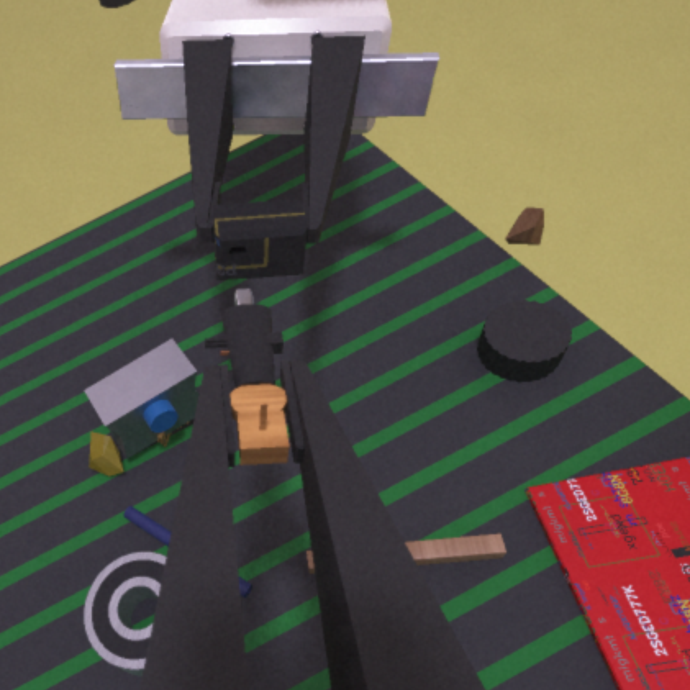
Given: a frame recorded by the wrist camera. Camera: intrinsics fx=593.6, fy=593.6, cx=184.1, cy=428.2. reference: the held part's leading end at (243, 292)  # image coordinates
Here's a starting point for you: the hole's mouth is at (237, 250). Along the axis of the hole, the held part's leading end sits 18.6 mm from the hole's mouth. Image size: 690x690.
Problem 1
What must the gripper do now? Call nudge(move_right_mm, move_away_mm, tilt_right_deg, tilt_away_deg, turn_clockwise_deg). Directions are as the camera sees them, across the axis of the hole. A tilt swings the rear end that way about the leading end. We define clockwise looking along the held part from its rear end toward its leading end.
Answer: nudge(0.0, 0.0, 0, 0, 0)
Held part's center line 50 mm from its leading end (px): (262, 441)
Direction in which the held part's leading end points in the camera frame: [-0.02, -0.79, 0.62]
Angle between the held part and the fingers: 0°
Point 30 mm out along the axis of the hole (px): (246, 320)
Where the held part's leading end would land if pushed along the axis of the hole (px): (237, 250)
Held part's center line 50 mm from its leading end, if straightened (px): (262, 441)
